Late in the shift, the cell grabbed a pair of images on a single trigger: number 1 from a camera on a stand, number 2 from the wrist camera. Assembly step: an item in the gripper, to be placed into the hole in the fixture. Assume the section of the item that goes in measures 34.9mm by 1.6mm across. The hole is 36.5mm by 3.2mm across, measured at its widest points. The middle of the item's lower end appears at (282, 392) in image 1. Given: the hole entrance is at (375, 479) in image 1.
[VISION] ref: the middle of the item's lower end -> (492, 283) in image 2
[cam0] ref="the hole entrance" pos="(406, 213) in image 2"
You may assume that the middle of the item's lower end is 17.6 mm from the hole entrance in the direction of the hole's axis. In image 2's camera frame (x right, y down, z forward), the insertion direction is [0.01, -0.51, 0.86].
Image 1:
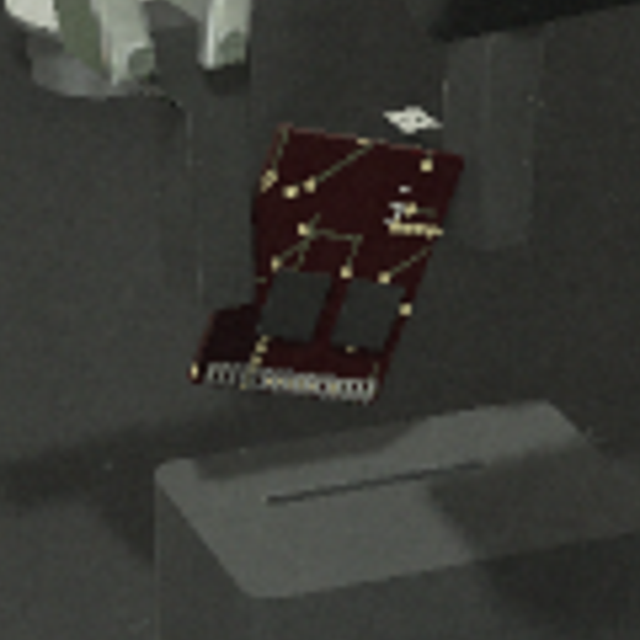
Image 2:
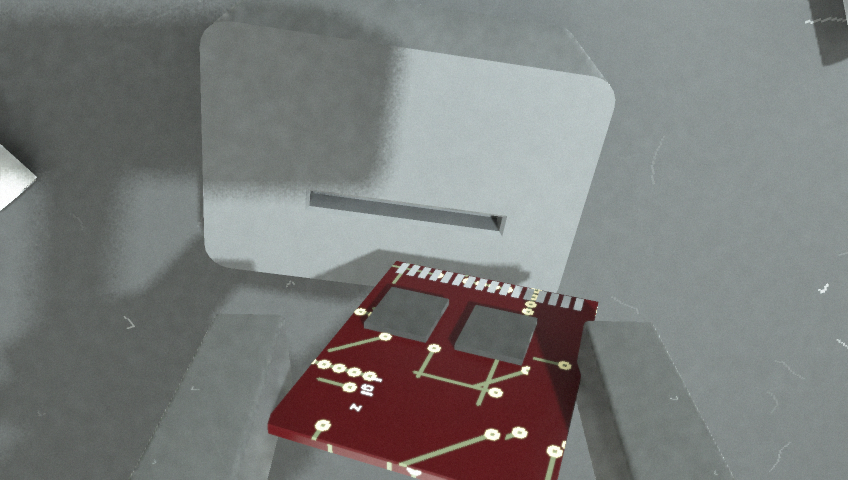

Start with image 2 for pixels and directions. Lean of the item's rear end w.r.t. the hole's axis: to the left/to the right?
Left
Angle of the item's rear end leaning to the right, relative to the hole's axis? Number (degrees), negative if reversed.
-19
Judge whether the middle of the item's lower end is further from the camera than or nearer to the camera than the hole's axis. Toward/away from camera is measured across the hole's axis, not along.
Further
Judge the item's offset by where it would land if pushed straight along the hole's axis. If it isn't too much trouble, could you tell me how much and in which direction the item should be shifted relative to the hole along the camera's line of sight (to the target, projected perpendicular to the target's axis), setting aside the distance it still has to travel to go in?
4.7 mm toward the camera
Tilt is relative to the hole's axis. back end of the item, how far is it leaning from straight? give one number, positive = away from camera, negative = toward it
-5°
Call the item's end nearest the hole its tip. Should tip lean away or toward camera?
toward
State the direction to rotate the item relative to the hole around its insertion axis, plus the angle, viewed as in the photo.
clockwise, 8°
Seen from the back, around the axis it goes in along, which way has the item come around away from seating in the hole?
Counterclockwise
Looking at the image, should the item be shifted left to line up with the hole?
Yes
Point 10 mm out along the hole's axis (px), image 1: (376, 424)
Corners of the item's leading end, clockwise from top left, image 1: (186, 378), (369, 400), (374, 405), (191, 383)
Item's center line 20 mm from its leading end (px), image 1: (323, 278)
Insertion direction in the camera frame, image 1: [-0.05, 0.89, 0.46]
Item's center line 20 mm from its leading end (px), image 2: (457, 351)
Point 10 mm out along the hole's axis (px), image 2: (404, 240)
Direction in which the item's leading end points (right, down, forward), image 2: [0.34, -0.43, 0.84]
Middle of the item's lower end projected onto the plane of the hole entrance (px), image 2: (485, 231)
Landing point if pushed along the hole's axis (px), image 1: (281, 491)
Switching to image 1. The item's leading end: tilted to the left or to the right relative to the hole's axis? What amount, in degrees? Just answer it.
19° left
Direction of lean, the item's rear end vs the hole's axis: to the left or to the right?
Right
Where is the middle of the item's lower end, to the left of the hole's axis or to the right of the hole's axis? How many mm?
14.9 mm left
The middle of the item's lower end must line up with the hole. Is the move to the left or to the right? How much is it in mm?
14.9 mm right
